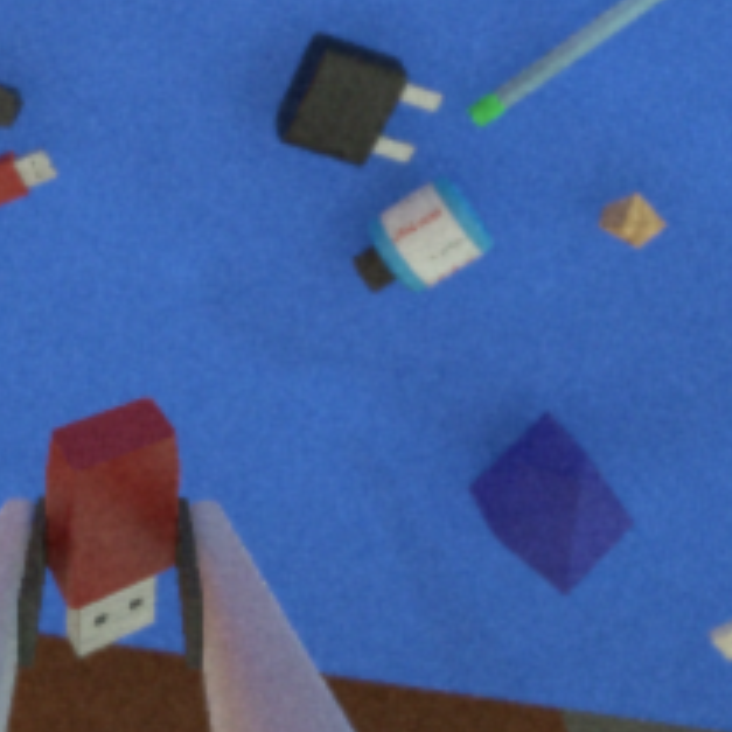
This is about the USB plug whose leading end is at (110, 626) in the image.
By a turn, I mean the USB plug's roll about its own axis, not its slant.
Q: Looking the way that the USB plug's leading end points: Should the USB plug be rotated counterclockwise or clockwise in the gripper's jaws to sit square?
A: Clockwise
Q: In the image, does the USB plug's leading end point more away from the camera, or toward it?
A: Away
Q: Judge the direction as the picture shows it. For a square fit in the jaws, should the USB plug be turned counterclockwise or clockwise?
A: Clockwise
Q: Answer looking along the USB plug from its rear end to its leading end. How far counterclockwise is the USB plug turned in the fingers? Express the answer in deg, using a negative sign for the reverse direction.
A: 27
